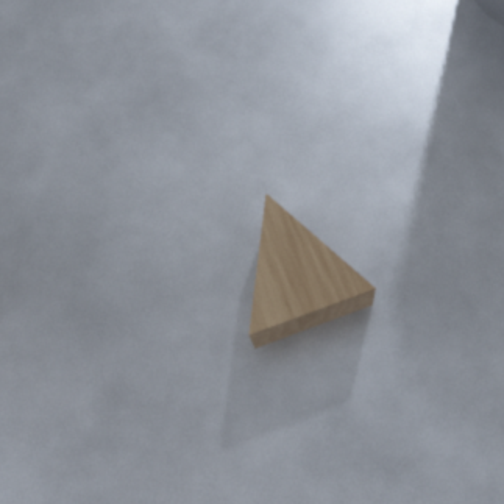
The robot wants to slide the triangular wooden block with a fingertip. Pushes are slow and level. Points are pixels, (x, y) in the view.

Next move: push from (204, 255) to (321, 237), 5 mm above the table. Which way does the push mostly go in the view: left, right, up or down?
right

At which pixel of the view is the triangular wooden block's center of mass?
(297, 279)

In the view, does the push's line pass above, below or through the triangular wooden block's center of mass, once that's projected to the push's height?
Above it

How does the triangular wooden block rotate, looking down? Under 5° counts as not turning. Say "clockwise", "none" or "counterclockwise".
clockwise
